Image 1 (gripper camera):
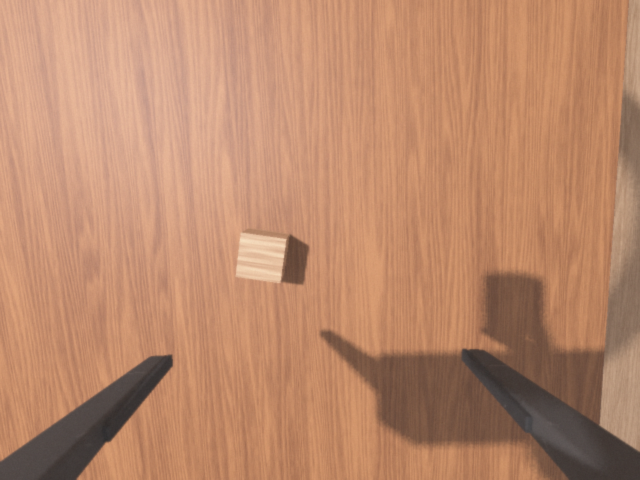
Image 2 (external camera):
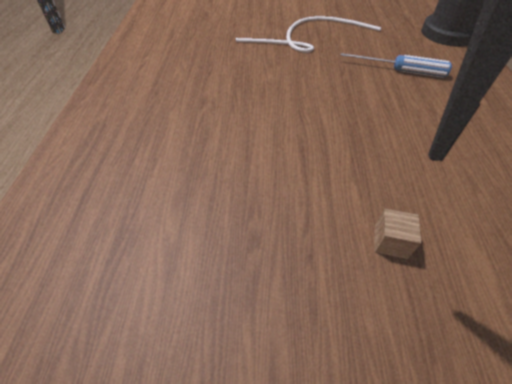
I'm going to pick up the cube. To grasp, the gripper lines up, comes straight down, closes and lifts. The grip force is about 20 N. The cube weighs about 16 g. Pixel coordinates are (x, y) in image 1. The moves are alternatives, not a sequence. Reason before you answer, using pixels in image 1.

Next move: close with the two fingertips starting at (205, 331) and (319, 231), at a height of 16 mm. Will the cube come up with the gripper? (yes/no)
Way in: clear.
The fingers overlap it by 14 mm from their tips.
They meet a corner or a slope.
That's too steep for friction to hold.
Answer: no

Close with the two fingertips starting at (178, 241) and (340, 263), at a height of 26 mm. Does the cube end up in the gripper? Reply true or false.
Way in: clear.
The fingers overlap it by 4 mm from their tips.
Width at the pads: 29 mm
Once gripped, the pads press on it head-on.
Weight: about 16 g
Center of mass: (264, 254), 3 mm horizontally from the middle of where it's gripped
The pads can hold that.
Answer: true

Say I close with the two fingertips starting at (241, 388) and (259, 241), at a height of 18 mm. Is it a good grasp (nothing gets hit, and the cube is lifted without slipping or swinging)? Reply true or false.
Way in: a finger hits the cube at (253, 241).
Answer: false

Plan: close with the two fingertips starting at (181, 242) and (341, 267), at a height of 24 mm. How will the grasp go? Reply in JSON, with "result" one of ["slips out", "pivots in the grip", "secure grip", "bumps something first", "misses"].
Way in: clear.
The fingers overlap it by 6 mm from their tips.
Width at the pads: 29 mm
Once gripped, the pads press on it head-on.
Weight: about 16 g
Center of mass: (264, 254), 1 mm horizontally from the middle of where it's gripped
The pads can hold that.
Answer: {"result": "secure grip"}

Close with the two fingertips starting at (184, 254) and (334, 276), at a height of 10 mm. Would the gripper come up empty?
Way in: clear.
The fingers overlap it by 20 mm from their tips.
Width at the pads: 29 mm
Once gripped, the pads press on it head-on.
Weight: about 16 g
Center of mass: (264, 254), 10 mm horizontally from the middle of where it's gripped
The pads can hold that.
Answer: No

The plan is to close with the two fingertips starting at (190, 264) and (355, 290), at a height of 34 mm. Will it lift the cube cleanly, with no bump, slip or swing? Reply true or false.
Way in: clear.
Between the pads: nothing. They close 4 mm short of it.
Answer: false
